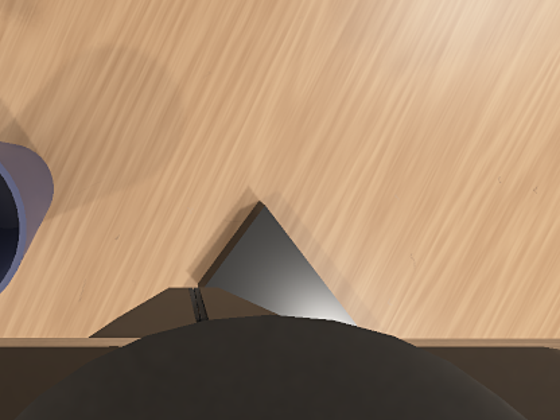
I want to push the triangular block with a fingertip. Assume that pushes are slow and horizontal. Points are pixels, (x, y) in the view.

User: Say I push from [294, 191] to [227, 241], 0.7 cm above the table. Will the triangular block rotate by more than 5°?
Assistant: Yes.
